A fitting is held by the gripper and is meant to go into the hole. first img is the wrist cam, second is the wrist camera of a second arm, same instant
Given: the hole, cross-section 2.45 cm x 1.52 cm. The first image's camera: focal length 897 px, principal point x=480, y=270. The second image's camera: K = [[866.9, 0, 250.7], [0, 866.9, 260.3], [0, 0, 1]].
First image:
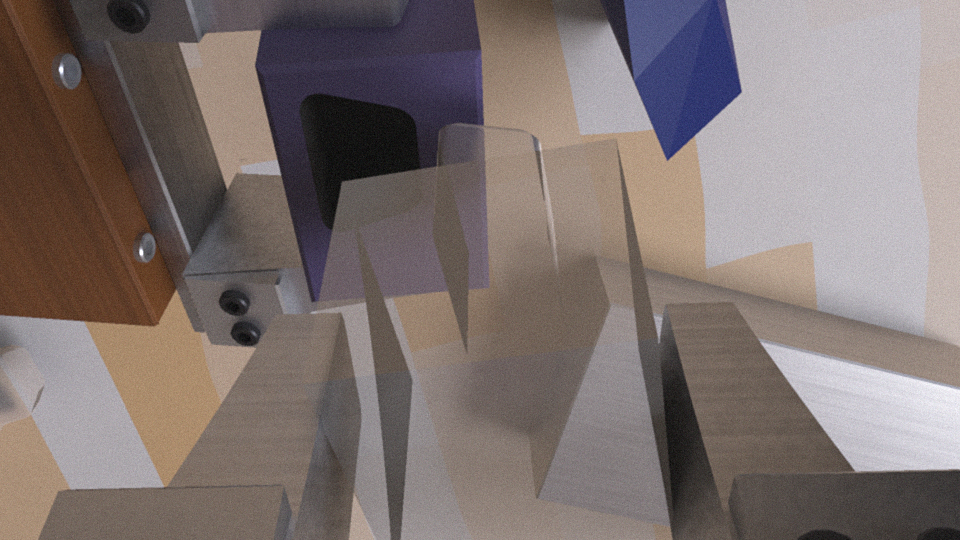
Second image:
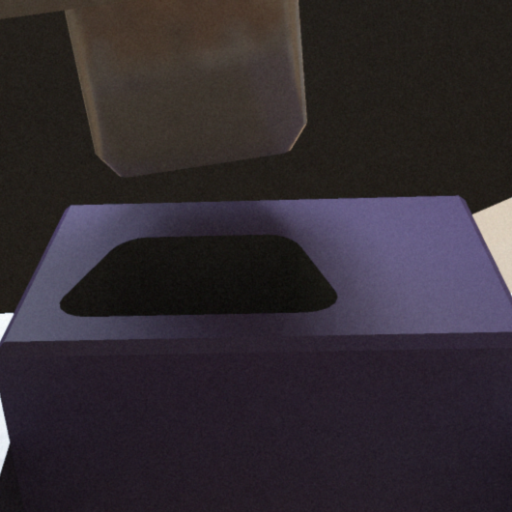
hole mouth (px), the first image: x=365, y=164
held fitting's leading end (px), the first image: x=499, y=175
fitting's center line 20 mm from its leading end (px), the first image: x=502, y=272
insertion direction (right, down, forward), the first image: [-0.08, -0.70, 0.71]
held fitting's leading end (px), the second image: x=201, y=144
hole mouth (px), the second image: x=201, y=272
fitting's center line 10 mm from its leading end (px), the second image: x=188, y=55
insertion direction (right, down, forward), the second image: [0.03, 0.88, 0.47]
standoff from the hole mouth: 0.57 cm
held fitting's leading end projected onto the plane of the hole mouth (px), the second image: x=204, y=193
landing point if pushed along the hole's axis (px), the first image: x=495, y=149
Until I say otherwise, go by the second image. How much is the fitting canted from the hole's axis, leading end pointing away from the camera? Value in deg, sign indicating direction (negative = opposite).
4
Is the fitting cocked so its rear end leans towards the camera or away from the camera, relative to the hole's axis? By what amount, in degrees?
4 degrees towards
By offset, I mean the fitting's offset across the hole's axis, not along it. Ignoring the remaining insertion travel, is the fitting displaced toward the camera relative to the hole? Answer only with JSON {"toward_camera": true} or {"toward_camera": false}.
{"toward_camera": false}
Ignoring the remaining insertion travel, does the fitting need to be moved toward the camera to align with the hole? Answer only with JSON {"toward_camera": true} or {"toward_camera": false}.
{"toward_camera": true}
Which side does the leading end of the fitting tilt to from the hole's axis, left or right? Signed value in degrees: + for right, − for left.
4
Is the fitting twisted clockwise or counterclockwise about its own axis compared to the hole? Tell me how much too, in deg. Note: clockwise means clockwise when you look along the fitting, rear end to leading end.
9 degrees counterclockwise
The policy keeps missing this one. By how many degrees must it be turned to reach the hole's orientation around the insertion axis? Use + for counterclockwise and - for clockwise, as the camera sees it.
-9°
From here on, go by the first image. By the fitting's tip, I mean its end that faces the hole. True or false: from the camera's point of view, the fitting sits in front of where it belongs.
True
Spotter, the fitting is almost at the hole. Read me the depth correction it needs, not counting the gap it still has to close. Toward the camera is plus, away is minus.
-1.3 mm
